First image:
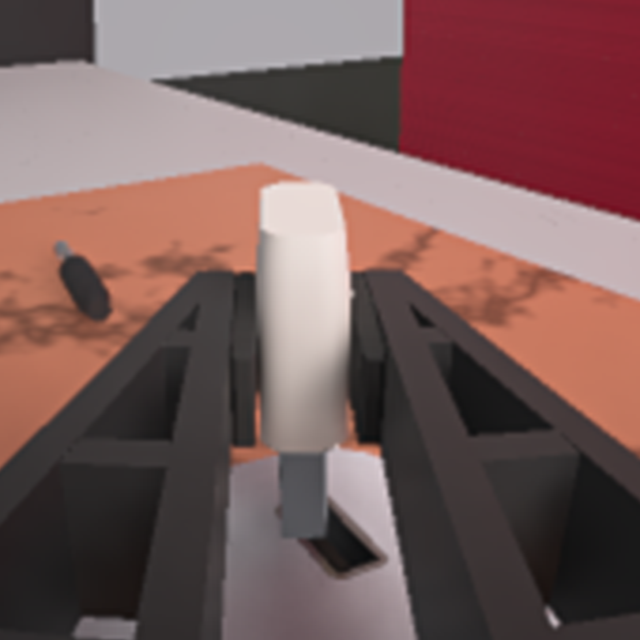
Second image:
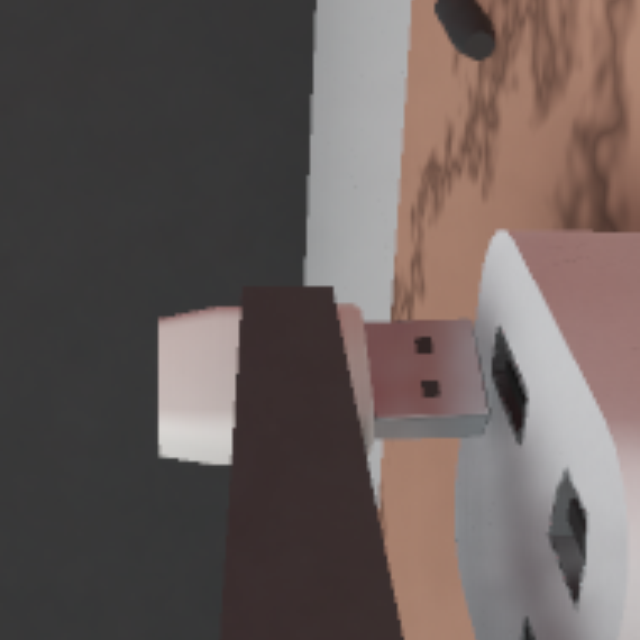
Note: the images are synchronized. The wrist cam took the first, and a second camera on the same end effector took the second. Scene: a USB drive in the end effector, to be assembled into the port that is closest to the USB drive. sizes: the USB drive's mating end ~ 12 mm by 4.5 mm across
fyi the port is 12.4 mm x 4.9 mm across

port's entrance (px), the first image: (329, 534)
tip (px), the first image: (301, 503)
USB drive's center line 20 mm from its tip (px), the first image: (301, 338)
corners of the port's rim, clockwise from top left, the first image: (281, 509), (321, 498), (381, 560), (338, 575)
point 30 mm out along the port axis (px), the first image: (339, 270)
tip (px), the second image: (478, 376)
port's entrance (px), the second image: (509, 383)
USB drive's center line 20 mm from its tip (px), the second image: (288, 382)
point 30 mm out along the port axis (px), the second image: (214, 381)
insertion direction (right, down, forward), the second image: [1.00, 0.01, 0.07]
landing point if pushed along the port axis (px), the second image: (500, 376)
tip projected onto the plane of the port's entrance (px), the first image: (301, 520)

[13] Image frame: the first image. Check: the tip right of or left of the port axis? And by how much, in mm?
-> 3.0 mm left

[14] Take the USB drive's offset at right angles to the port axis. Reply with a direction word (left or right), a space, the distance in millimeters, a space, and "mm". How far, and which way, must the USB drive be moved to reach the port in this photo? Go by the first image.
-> right 3.0 mm

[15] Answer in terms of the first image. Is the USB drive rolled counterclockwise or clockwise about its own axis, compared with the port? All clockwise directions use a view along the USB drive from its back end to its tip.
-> clockwise

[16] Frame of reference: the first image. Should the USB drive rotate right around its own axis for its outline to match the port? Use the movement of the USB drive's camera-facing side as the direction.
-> yes

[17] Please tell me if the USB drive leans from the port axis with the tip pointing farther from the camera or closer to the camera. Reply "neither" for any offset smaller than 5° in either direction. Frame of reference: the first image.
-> neither

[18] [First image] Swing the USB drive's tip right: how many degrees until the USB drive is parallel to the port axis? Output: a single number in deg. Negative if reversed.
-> -1

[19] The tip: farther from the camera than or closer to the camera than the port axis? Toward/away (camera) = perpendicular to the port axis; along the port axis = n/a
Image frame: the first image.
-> farther
